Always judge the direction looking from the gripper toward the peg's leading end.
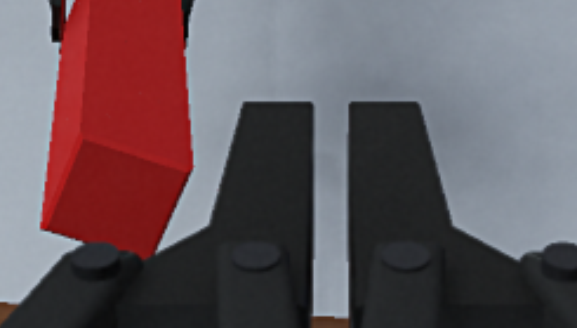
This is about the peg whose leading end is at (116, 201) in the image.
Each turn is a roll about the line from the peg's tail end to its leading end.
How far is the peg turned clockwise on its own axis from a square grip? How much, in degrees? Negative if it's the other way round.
-18

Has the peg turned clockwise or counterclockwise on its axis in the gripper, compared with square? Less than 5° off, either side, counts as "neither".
counterclockwise
